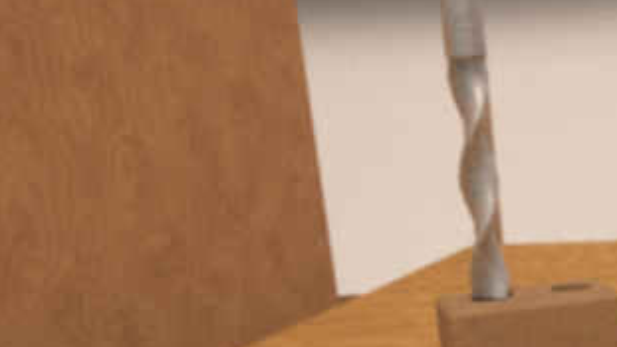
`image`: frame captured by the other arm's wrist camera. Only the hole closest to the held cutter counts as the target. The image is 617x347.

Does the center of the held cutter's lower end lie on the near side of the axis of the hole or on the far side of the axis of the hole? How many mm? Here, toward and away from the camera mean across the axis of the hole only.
Hard to tell from this view: probably between 7 mm to the near side and 6 mm to the far side. I'd look again from closer, or from another side.

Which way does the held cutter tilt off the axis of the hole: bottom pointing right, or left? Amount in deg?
0°

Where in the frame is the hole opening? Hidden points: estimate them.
[490, 297]

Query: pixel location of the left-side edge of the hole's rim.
[469, 298]

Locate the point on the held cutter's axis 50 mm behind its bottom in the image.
[471, 110]

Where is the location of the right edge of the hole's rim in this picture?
[512, 295]

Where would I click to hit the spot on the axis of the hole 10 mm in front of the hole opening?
[487, 261]

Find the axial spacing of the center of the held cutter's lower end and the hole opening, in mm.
0 mm

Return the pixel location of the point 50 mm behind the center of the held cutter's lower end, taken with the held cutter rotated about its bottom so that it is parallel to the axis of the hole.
[472, 110]

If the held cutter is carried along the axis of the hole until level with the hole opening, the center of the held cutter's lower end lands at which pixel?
[490, 297]
